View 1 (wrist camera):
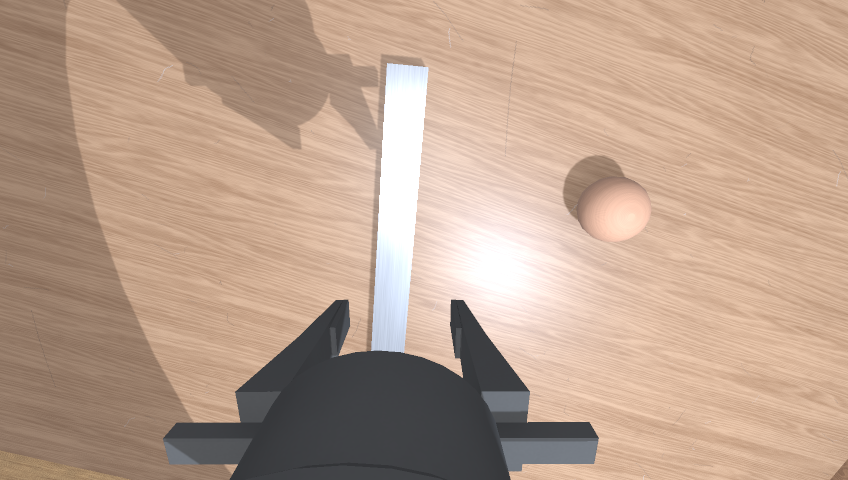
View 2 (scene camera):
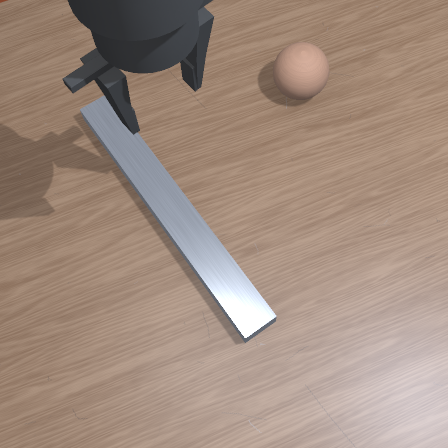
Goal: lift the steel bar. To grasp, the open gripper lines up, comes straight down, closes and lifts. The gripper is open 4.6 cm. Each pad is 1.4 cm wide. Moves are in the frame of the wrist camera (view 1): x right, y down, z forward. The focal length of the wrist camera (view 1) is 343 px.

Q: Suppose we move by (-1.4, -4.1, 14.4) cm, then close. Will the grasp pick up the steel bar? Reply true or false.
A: true

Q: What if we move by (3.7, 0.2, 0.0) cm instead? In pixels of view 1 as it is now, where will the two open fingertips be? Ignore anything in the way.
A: (430, 317) and (530, 317)

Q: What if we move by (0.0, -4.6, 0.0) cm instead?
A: (349, 212) and (449, 212)
